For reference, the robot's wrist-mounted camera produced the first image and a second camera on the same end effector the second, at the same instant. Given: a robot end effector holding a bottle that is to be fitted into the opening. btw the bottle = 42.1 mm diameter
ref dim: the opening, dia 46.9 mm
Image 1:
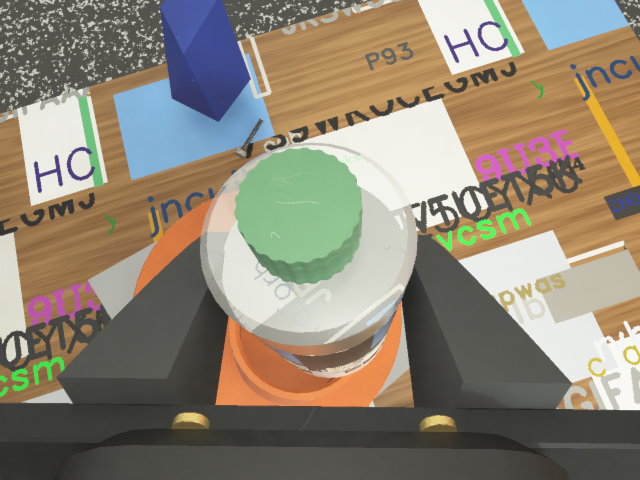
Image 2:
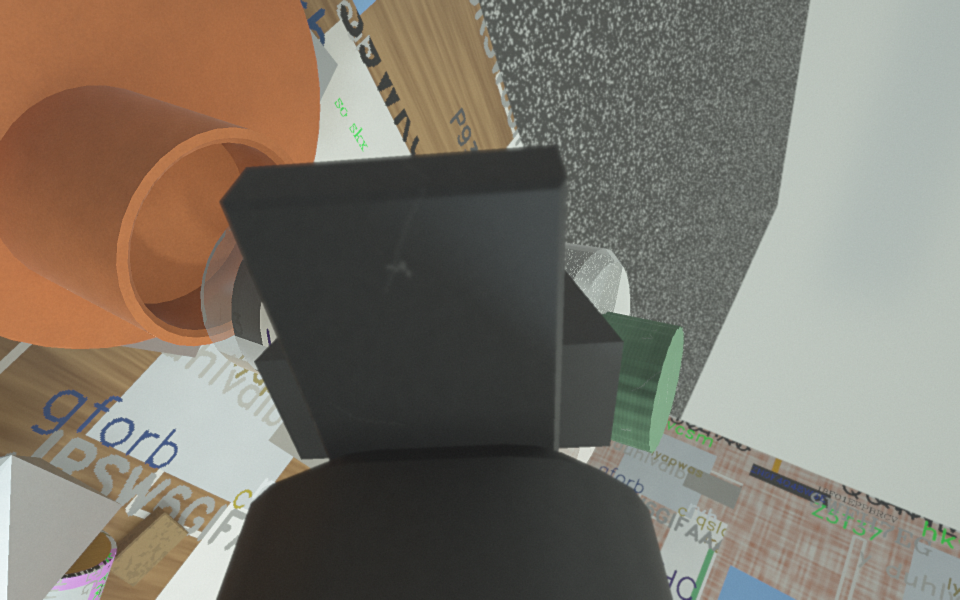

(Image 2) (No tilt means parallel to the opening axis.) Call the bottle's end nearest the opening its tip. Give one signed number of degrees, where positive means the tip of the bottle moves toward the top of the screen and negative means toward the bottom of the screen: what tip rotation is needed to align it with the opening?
7
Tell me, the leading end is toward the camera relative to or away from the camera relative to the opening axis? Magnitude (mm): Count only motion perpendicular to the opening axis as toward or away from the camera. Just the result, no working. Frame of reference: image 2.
7.9 mm away
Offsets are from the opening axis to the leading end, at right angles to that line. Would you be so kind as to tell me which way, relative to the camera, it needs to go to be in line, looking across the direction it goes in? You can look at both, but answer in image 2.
Toward the camera
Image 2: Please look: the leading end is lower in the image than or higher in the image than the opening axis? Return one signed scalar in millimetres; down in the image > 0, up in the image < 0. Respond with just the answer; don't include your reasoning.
+5.4
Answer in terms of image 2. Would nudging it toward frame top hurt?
No
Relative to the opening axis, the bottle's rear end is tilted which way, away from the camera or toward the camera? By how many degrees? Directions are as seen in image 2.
11 degrees toward
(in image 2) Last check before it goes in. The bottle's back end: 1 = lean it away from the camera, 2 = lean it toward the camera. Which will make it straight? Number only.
1
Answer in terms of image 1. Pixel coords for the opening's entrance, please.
(300, 325)
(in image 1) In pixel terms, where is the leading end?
(330, 318)
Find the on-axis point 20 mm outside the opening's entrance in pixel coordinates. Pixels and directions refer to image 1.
(306, 313)
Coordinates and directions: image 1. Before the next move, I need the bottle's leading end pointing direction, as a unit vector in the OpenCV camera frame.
[0.08, 0.37, 0.93]
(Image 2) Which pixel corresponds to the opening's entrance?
(228, 241)
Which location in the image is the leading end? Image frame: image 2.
(276, 286)
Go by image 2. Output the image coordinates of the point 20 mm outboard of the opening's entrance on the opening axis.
(292, 268)
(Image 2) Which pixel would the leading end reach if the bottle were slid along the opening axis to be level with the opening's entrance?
(241, 271)
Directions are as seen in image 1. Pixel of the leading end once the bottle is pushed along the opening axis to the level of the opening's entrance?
(325, 324)
